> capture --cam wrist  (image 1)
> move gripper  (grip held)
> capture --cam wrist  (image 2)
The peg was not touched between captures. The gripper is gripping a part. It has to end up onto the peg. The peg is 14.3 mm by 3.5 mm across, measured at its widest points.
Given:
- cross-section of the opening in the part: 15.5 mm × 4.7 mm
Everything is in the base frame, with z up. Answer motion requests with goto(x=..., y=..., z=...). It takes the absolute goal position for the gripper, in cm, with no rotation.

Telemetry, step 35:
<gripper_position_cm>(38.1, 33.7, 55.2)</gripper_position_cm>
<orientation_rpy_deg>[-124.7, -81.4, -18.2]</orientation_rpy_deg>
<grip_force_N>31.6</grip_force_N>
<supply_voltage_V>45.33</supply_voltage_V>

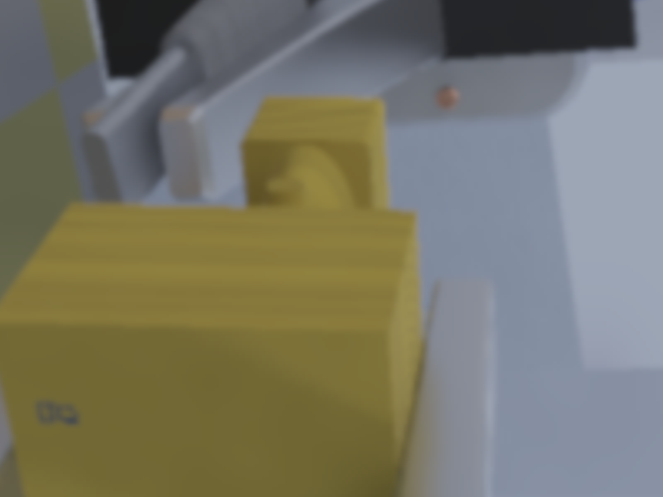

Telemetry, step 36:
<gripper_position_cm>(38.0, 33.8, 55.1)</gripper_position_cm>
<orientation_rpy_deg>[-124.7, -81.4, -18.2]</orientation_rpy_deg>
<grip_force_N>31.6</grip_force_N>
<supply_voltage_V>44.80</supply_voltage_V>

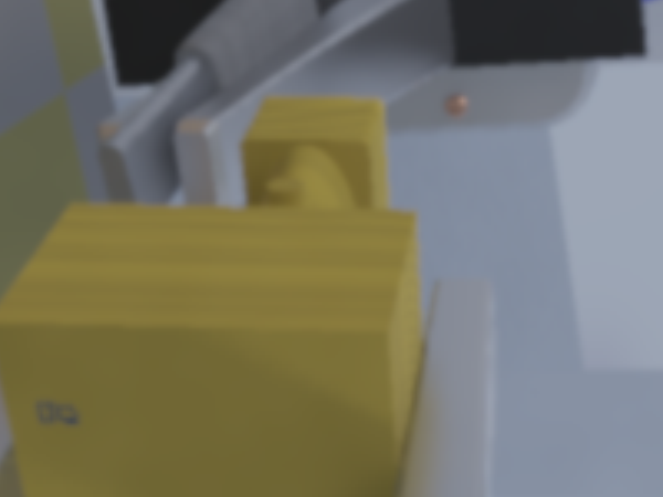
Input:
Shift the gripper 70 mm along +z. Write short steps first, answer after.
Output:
Now at (38.0, 33.8, 55.1)
Move by (0.0, 0.0, 7.0)
x: 38.0 + 0.0 = 38.0
y: 33.8 + 0.0 = 33.8
z: 55.1 + 7.0 = 62.1
Answer: goto(x=38.0, y=33.8, z=62.1)

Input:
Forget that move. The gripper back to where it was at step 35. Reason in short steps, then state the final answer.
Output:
Now at (38.0, 33.8, 55.1)
Move by (0.1, -0.1, 0.1)
x: 38.0 + 0.1 = 38.1
y: 33.8 - 0.1 = 33.7
z: 55.1 + 0.1 = 55.2
Answer: goto(x=38.1, y=33.7, z=55.2)
